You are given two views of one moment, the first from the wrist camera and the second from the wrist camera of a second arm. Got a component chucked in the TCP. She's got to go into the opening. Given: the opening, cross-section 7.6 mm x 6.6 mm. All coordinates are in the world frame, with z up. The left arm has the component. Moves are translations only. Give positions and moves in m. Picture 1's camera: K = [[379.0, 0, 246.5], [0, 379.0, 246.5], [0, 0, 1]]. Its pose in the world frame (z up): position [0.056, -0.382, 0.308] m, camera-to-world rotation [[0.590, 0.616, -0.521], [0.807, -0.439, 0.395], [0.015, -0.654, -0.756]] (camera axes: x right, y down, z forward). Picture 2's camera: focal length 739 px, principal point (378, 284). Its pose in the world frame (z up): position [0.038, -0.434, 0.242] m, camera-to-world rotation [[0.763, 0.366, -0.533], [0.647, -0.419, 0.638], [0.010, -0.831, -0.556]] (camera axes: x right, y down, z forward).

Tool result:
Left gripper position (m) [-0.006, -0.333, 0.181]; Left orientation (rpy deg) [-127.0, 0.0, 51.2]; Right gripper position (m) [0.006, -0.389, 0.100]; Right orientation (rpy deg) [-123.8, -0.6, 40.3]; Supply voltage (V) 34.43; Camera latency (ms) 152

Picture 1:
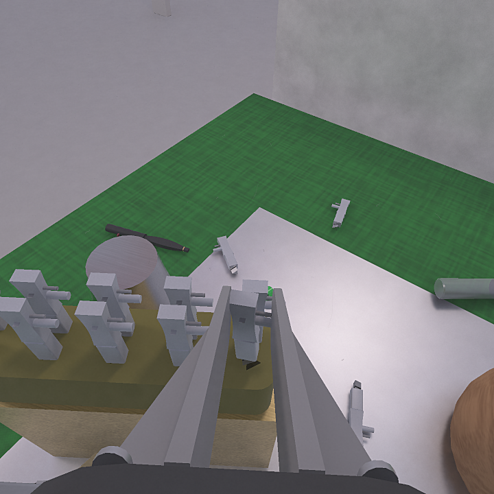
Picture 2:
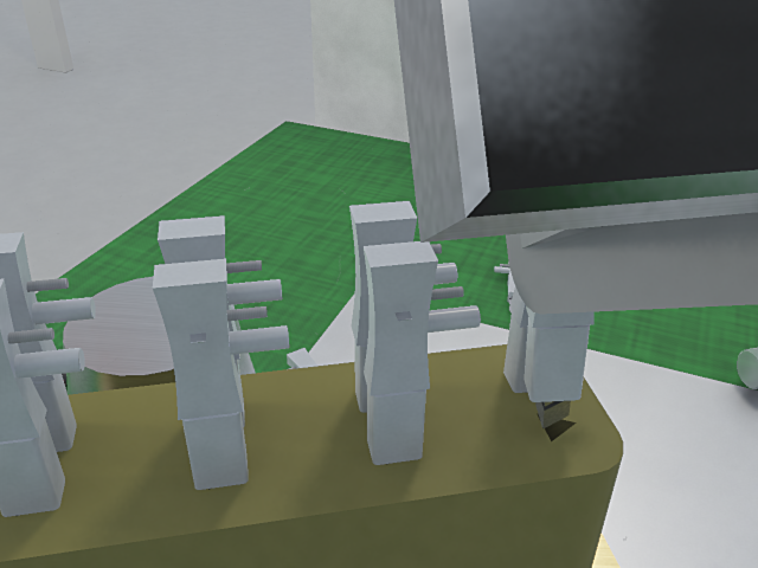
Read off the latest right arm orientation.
[-123.8, -0.6, 40.3]
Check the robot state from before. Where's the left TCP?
[-0.006, -0.333, 0.181]
